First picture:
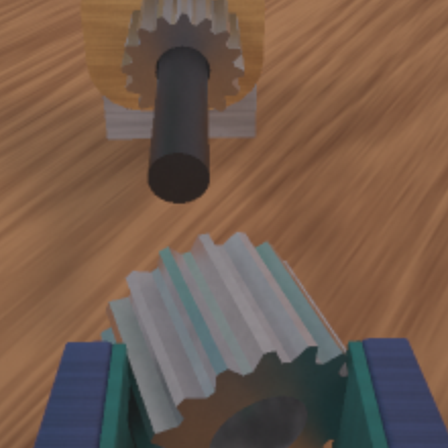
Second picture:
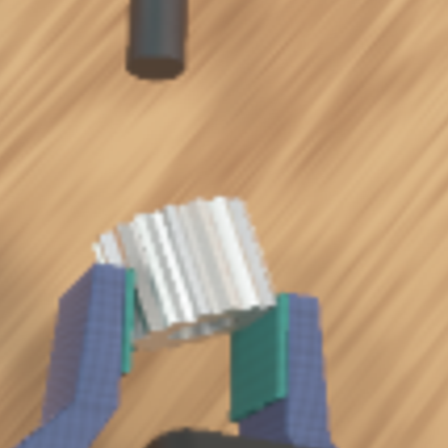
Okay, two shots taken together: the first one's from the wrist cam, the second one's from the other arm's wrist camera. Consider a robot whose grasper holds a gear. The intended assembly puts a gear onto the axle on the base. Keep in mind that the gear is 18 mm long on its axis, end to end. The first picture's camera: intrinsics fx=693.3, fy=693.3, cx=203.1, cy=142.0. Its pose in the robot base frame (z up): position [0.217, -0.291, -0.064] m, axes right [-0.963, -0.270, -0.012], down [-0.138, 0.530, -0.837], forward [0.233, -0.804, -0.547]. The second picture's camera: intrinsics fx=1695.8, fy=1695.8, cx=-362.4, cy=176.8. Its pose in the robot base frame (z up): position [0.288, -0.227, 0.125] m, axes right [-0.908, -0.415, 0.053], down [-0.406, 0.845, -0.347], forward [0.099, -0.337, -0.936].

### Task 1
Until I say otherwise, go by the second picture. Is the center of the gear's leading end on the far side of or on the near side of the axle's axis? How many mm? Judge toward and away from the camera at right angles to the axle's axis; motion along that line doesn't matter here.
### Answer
Far side, 1.0 mm

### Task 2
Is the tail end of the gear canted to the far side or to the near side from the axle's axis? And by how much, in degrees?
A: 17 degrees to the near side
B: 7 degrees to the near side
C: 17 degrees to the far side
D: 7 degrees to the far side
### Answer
D

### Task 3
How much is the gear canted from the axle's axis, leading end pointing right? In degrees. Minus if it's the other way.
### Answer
-19
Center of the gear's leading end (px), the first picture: [199, 312]
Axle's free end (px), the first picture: [178, 178]
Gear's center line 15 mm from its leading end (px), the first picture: [249, 413]
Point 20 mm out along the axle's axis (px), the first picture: [175, 270]
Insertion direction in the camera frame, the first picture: [-0.01, -0.55, 0.84]
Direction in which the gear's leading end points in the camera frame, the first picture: [-0.35, -0.51, 0.79]
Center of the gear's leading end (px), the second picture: [168, 225]
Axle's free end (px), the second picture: [155, 68]
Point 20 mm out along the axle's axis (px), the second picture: [150, 180]
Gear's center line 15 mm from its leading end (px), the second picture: [197, 313]
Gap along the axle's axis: 27.3 mm
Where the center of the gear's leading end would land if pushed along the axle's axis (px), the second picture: [174, 71]
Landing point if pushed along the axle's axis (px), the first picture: [198, 178]

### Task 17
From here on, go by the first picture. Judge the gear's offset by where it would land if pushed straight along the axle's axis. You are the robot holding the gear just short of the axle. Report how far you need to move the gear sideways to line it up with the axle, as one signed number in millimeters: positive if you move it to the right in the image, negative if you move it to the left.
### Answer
-3.1 mm

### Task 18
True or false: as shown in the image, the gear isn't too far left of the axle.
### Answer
True
